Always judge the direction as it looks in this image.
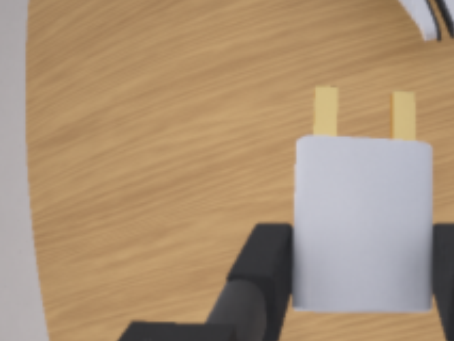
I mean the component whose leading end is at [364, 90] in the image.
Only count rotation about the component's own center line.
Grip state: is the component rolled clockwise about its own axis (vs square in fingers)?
yes
